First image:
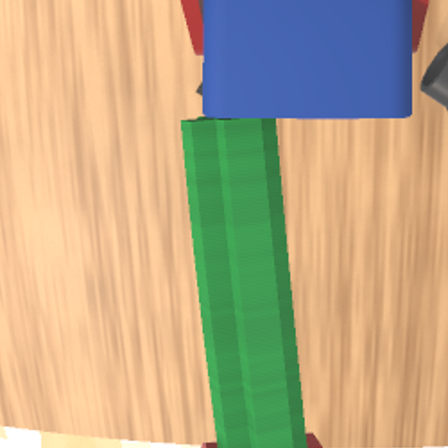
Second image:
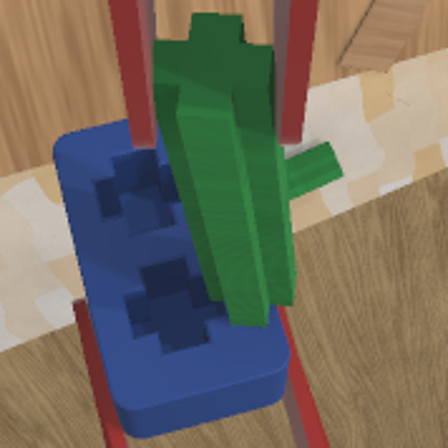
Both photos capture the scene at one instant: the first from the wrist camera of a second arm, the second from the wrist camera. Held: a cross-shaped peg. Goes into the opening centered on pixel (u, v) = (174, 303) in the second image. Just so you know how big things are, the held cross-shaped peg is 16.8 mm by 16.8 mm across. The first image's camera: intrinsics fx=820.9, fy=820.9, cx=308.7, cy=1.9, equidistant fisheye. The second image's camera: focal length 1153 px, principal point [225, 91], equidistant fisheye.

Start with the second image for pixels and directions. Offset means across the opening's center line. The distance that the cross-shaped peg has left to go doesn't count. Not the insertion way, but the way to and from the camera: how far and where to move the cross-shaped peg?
2.5 mm closer to the camera

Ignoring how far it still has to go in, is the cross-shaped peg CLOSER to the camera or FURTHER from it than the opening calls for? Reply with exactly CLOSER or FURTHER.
FURTHER

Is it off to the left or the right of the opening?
right

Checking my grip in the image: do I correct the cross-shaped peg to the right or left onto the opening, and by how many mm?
Left, 16.1 mm

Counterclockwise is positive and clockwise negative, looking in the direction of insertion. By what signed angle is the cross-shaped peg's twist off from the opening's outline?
-22°

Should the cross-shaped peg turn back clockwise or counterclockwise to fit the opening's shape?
counterclockwise

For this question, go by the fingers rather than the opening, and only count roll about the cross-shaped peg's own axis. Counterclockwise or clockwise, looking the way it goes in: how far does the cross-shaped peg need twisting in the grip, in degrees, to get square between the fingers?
counterclockwise, 8 degrees

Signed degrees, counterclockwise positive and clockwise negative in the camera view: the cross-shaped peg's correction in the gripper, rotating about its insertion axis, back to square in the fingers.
8°

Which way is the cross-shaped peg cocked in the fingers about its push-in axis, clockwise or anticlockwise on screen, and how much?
clockwise, 8°

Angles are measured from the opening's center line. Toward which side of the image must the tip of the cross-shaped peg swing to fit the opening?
Left

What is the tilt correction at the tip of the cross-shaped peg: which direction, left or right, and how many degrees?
Left, 5°
